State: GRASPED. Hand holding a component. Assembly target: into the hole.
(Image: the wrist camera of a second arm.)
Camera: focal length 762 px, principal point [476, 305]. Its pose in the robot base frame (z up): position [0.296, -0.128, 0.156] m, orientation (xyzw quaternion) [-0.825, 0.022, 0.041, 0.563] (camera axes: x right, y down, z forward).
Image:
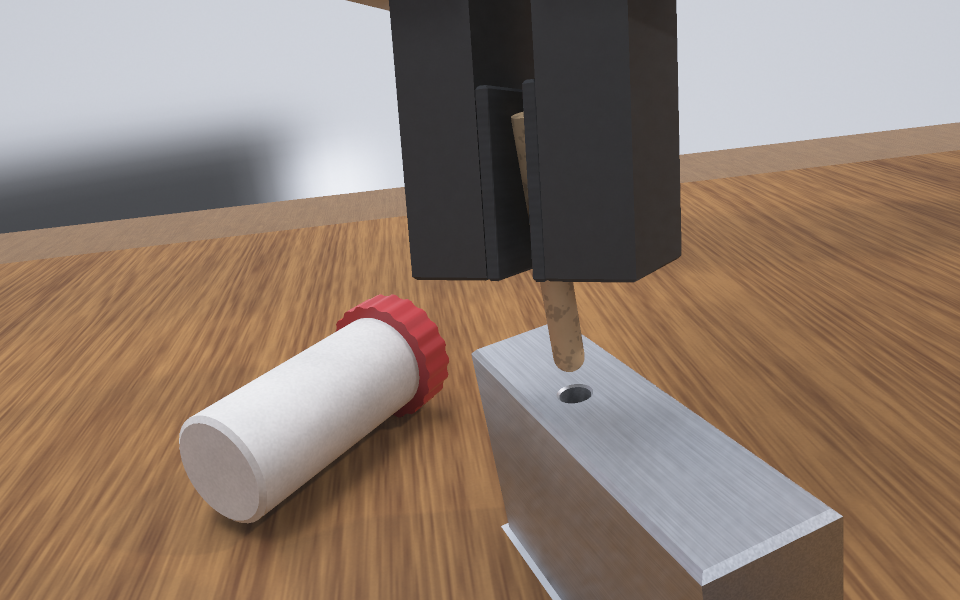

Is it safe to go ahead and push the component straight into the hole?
Yes. It's lined up and straight, so push it straight in.
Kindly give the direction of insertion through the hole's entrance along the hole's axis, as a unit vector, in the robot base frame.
[0.10, 0.04, -0.99]
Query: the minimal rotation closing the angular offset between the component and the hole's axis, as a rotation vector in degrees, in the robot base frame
[0, 0, 0]
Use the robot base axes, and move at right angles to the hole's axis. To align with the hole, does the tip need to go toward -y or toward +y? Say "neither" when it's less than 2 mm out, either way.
neither
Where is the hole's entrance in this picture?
[574, 393]
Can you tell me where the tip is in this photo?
[571, 369]
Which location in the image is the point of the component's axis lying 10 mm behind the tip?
[562, 315]
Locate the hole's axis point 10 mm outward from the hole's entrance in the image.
[566, 341]
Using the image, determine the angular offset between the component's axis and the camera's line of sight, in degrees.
61°
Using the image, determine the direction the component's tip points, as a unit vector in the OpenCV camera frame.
[0.19, 0.90, 0.39]
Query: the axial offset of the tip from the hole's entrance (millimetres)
4.6 mm
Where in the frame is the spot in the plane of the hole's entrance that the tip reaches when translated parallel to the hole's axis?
[575, 393]
